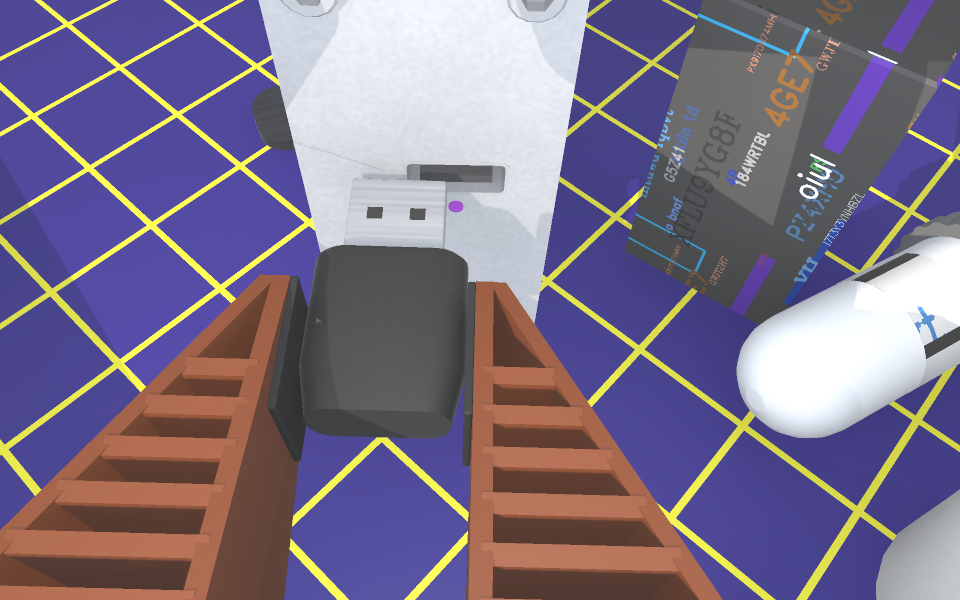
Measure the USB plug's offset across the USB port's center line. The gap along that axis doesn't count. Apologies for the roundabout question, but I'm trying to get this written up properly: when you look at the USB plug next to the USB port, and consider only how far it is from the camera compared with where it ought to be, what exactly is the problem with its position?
It's too far from the camera
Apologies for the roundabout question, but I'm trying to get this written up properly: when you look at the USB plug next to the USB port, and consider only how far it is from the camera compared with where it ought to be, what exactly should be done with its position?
Move it closer to the camera
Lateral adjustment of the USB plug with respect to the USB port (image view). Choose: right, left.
Right
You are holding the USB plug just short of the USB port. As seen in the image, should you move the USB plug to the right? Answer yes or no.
Yes
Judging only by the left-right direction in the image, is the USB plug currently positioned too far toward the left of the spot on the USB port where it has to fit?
Yes
